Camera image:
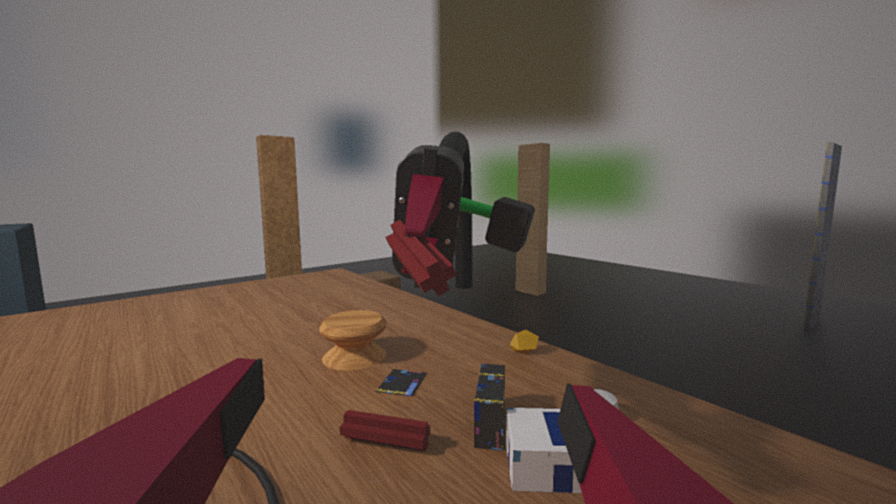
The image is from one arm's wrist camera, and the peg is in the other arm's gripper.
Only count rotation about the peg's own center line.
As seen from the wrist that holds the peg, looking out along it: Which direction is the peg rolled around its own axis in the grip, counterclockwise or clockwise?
clockwise
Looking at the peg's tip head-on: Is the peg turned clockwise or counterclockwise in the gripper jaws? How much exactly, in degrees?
26 degrees counterclockwise
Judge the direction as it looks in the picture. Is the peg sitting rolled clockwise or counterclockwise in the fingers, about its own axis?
counterclockwise
